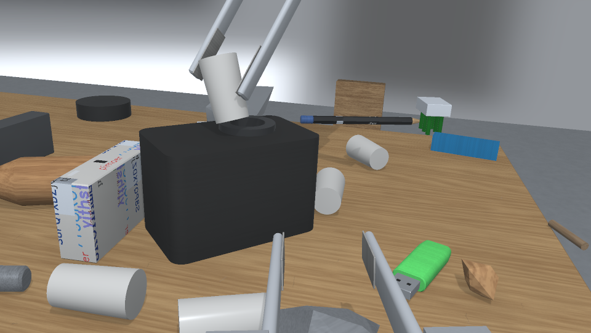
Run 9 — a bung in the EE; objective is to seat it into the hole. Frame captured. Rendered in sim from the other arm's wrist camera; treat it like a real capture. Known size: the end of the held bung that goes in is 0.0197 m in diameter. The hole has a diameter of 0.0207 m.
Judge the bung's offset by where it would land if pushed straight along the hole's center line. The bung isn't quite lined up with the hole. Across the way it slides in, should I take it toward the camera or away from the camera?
away
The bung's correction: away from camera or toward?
Away from the camera.
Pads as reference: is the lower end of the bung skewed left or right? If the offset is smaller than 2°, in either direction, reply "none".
Right
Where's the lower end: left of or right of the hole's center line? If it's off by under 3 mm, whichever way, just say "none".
Left
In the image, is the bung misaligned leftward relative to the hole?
Yes
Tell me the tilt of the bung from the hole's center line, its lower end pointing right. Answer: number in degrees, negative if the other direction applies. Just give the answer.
14
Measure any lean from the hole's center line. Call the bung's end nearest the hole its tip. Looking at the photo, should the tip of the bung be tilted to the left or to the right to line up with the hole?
To the left.
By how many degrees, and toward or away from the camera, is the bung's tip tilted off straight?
13 degrees, toward the camera.
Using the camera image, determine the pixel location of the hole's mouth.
(247,122)
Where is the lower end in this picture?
(232,120)
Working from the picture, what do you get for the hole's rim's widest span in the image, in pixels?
36
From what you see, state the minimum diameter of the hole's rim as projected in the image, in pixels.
9
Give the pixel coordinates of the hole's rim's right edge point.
(265,122)
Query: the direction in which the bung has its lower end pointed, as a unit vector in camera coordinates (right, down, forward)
[0.22, 0.97, 0.14]
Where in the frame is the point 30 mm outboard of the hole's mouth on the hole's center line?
(248,69)
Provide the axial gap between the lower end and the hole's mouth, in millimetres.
4.1
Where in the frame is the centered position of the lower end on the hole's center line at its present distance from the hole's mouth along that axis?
(247,114)
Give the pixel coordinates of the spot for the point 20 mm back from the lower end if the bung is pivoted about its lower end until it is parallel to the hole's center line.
(232,83)
